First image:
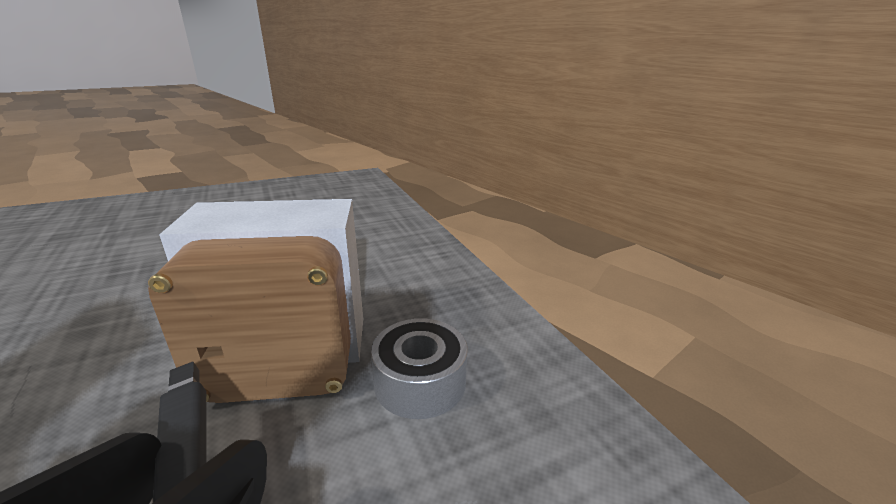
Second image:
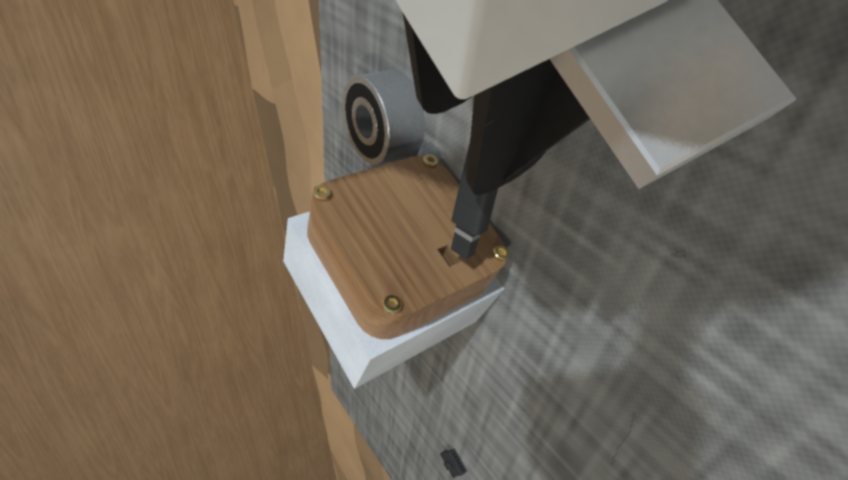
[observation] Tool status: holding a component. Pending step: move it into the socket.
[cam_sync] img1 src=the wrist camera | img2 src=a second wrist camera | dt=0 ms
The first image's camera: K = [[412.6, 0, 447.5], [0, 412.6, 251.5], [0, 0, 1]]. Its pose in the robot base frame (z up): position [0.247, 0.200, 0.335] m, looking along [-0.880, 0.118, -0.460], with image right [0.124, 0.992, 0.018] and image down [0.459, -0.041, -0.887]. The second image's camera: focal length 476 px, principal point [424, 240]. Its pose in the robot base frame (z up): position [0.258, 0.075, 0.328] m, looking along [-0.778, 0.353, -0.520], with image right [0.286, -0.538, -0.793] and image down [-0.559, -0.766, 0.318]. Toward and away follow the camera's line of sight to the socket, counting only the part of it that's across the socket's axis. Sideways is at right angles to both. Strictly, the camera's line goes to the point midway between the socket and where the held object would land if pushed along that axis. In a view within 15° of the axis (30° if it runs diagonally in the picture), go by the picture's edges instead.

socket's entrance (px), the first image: [210, 352]
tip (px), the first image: [184, 369]
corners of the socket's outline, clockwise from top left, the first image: [196, 347], [221, 346], [224, 357], [200, 359]
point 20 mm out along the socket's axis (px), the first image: [187, 393]
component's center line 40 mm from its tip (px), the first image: [181, 470]
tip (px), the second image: [462, 252]
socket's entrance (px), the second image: [449, 255]
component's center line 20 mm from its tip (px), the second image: [474, 204]
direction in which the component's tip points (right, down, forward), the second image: [-0.15, 0.81, 0.57]
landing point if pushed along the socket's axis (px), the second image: [453, 266]
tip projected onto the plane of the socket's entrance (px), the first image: [196, 350]
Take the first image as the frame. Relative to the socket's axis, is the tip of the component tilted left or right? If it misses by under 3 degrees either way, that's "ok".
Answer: left
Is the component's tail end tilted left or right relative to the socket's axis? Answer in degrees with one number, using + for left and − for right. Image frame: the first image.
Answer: -19.0
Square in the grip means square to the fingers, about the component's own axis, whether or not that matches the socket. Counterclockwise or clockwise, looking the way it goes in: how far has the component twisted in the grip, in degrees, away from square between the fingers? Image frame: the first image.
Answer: counterclockwise, 6.4 degrees
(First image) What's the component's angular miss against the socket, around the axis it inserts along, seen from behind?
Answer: 8.7 degrees counterclockwise
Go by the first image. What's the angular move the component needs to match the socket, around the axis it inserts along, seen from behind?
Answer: 8.7 degrees clockwise
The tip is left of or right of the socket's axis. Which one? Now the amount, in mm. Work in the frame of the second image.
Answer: right, 4 mm
